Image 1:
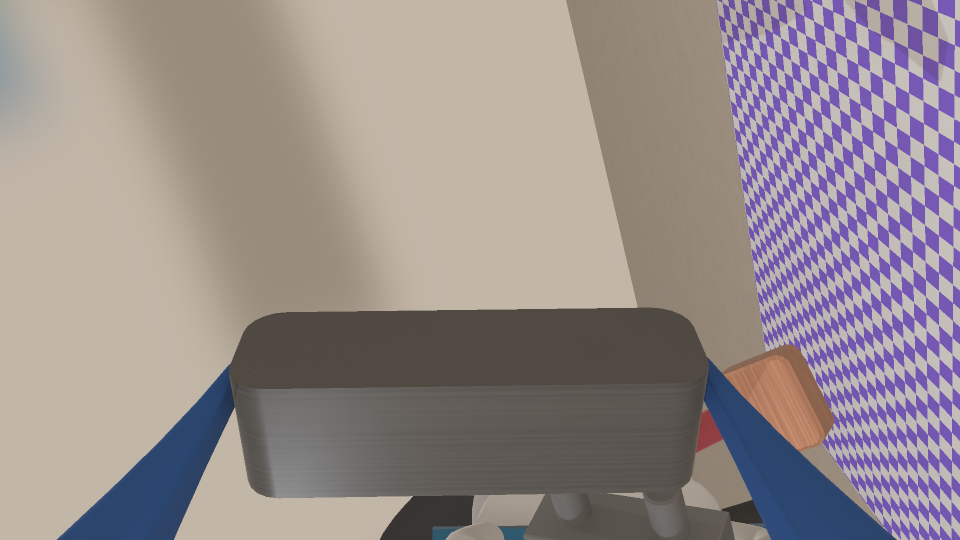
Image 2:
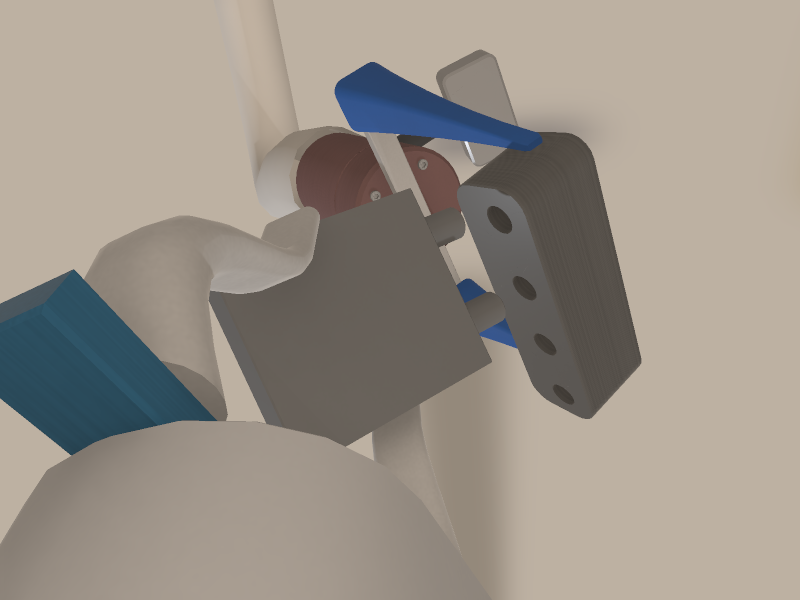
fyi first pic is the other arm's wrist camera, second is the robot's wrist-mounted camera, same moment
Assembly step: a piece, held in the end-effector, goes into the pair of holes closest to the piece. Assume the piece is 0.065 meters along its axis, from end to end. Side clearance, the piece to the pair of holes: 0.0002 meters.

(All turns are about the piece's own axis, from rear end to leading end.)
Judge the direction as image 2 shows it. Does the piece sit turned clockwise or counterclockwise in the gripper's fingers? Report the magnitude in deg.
Counterclockwise, 29°

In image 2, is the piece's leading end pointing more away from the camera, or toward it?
Away
